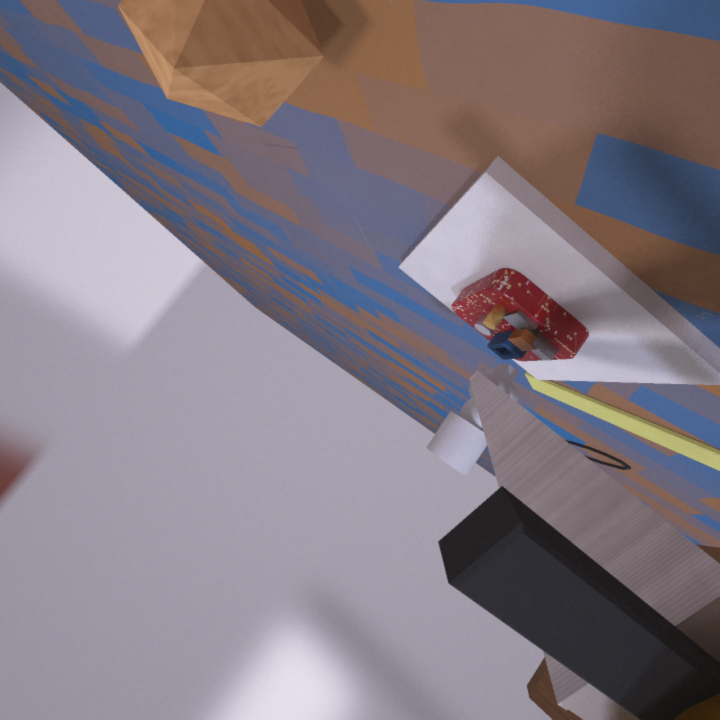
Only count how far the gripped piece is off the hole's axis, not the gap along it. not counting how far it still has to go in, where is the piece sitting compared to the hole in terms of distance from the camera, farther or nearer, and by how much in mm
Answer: nearer, 6.6 mm
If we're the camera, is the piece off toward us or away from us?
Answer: toward us
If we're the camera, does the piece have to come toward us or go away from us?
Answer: away from us
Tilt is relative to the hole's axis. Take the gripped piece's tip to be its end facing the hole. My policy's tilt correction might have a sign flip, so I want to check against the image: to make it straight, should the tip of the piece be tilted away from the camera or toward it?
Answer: The tip should be tilted away from the camera.
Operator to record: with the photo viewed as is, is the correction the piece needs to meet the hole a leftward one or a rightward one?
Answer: Leftward
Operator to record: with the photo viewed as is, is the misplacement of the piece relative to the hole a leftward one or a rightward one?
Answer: Rightward
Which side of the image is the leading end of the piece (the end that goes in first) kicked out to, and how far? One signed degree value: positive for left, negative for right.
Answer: 2°
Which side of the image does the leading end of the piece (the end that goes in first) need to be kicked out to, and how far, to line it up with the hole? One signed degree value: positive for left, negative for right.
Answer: -2°
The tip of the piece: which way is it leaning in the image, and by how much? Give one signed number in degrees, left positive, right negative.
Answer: 2°
